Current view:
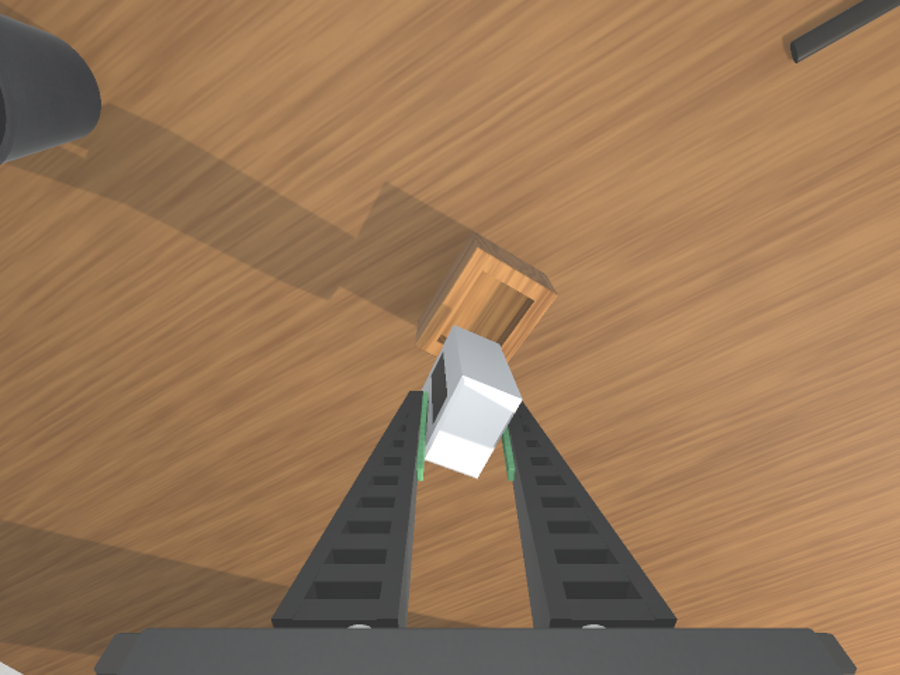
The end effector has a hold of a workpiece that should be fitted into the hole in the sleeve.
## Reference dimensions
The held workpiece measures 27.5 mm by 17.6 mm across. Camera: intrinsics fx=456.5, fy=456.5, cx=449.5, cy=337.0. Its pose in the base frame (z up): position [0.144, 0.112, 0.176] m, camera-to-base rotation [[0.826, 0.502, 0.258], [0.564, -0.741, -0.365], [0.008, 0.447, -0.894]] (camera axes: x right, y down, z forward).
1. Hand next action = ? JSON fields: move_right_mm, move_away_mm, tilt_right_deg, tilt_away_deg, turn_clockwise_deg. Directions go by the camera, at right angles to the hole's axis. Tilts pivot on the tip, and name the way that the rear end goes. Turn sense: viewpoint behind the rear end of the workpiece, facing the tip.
{"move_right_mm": 10.9, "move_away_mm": -10.8, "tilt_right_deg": -3, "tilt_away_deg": 6, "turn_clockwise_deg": 6}
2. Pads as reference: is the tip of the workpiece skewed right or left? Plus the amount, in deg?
3° left
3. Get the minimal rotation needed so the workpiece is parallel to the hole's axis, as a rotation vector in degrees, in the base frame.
[7, 2, 0]
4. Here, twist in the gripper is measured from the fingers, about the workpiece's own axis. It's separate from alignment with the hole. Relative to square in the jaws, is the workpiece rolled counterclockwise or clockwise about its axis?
clockwise
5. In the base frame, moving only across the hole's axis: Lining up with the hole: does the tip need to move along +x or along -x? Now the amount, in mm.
1 mm +x
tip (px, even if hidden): (459, 366)
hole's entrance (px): (484, 321)
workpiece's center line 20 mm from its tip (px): (463, 392)
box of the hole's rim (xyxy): [436, 270, 534, 367]
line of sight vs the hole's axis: 25°
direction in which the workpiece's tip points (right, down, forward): [-0.05, -0.35, 0.94]
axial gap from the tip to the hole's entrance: 12 mm
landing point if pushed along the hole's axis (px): (458, 350)
